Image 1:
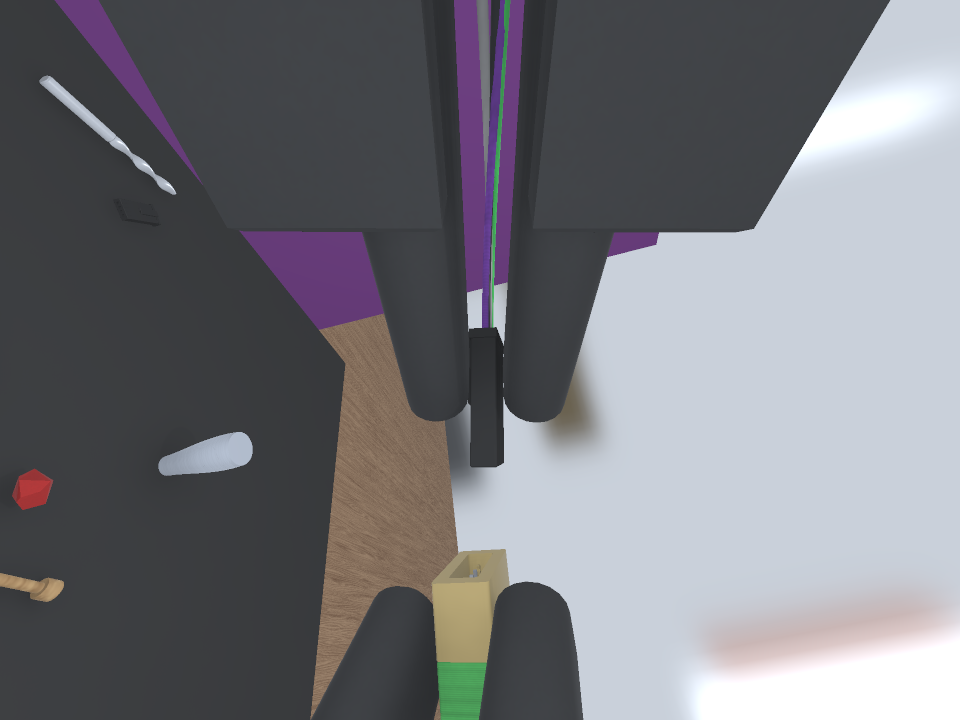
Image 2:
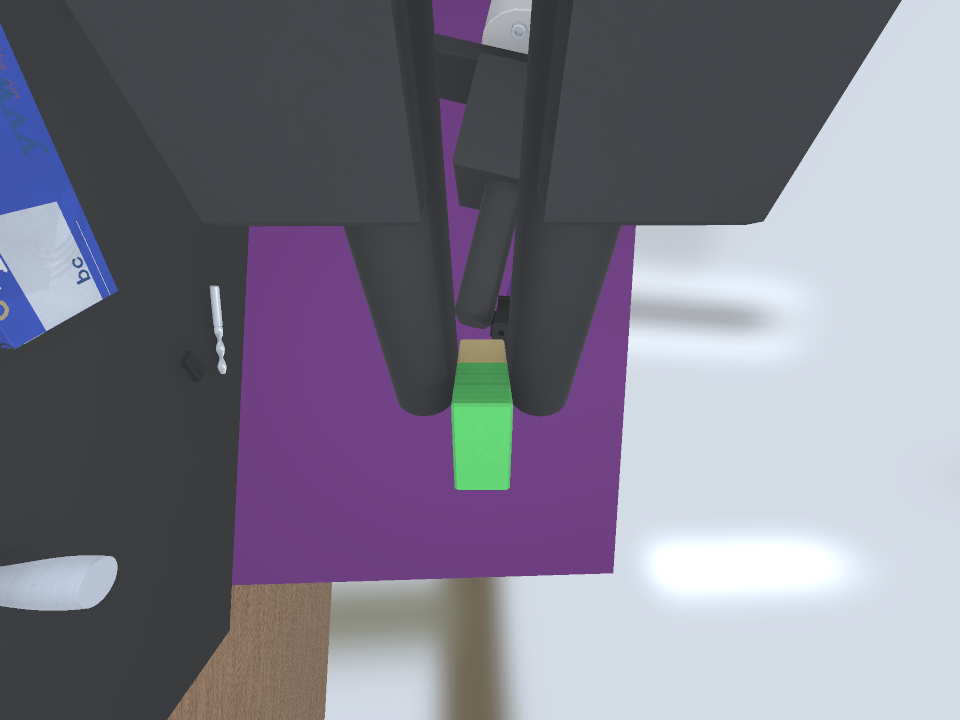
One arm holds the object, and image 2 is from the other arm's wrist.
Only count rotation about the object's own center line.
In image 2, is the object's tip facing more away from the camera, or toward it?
Toward
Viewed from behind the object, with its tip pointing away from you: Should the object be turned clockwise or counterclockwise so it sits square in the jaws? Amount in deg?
8° counterclockwise
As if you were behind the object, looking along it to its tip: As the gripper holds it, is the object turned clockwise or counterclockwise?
Clockwise
